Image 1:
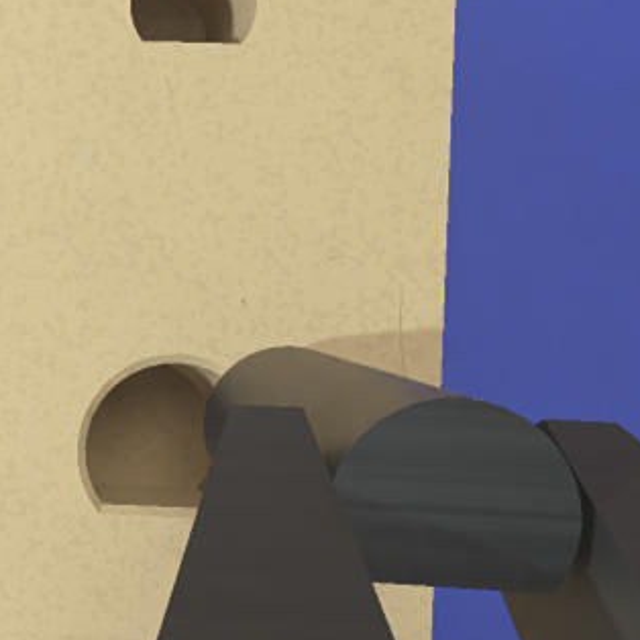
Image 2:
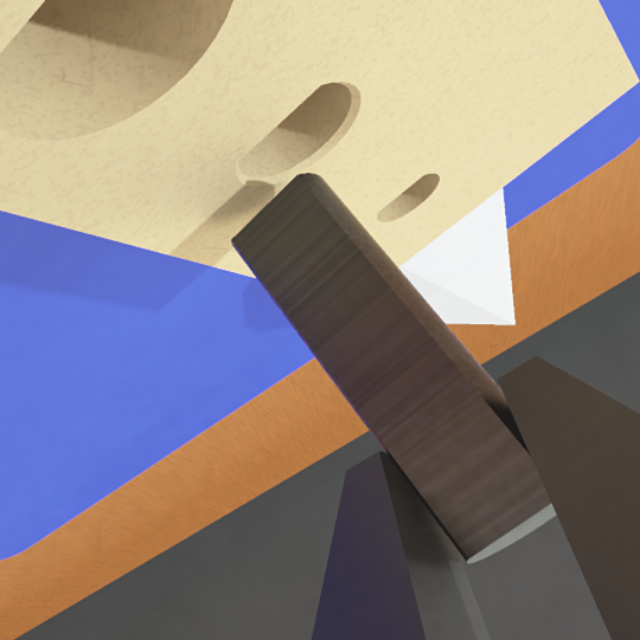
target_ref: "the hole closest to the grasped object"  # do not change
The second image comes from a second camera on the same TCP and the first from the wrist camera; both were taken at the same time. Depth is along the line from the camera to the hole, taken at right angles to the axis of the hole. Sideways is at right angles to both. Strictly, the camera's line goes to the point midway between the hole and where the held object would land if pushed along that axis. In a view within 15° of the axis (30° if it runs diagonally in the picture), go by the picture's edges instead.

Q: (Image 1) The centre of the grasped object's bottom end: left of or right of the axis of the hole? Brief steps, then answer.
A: Leading end at [286, 427], hole at [176, 452]
Gap along the axis ≈ 5.8 mm
Pushed straight in, it lands at [272, 423]
Its miss has a component of 95.4 px right
Scale that way ≈ 9.61 px/mm
Offset = 95.4 / 9.61 = 9.9 mm
=> Right
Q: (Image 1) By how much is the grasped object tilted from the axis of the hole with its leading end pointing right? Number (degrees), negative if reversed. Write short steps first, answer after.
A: Leading end at [286, 427]
50 mm back along its center line: [427, 505]
If it were straight, that would be at [476, 470]
The difference has a component of 48.3 px left
At about 14.3 px/mm, that's 48.3 / 14.3 = 3.4 mm
Its tail end leans asin(3.4 / 50) = 4° that way, so its leading end points right
=> 4
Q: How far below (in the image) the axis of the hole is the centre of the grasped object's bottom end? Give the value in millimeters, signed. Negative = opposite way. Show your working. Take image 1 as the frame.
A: Leading end at [286, 427], hole at [176, 452]
Gap along the axis ≈ 5.8 mm
Pushed straight in, it lands at [272, 423]
Its miss has a component of 29.2 px up in the image
Scale that way ≈ 9.47 px/mm
Offset = 29.2 / 9.47 = 3.1 mm
=> -3.1
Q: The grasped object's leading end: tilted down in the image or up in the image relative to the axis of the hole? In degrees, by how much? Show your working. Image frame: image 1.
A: Leading end at [286, 427]
50 mm back along its center line: [427, 505]
If it were straight, that would be at [476, 470]
The difference has a component of 34.8 px down in the image
At about 13.97 px/mm, that's 34.8 / 13.97 = 2.5 mm
Its tail end leans asin(2.5 / 50) = 3° that way, so its leading end points up in the image
=> 3 degrees up
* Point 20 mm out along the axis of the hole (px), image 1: [220, 469]
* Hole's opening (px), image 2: [298, 137]
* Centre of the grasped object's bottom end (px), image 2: [278, 214]
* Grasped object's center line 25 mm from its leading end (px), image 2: [376, 338]
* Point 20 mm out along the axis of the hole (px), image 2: [375, 240]
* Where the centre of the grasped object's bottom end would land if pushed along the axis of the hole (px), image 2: [259, 186]
